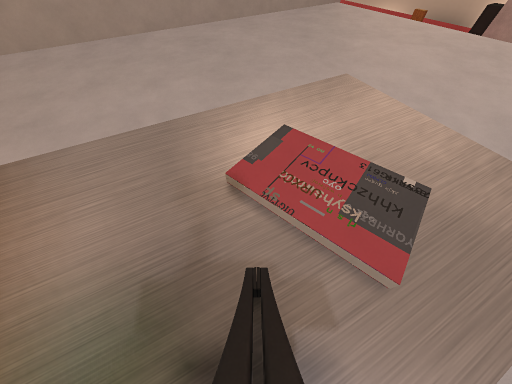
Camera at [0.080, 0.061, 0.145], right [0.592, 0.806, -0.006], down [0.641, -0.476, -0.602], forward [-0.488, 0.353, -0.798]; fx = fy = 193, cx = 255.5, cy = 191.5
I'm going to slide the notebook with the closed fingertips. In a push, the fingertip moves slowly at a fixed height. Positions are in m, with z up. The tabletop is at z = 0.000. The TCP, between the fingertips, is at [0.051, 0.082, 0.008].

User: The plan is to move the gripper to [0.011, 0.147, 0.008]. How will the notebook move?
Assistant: It slides, and turns clockwise by about 15° (seen from above).

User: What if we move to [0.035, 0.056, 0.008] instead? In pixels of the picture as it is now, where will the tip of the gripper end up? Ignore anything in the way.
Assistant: [211, 275]
